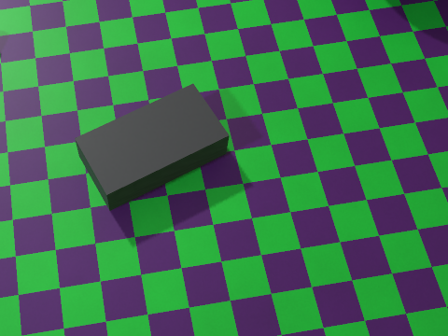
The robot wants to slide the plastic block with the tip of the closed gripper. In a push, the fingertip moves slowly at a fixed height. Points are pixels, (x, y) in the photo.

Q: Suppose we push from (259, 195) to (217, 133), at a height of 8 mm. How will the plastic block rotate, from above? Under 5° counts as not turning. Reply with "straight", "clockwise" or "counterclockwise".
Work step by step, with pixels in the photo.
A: In the photo, it goes mostly up.
The center of mass is at (152, 146).
The push's line passes right of the center of mass.
Pushing up, right of the center of mass, turns it counterclockwise.
Answer: counterclockwise
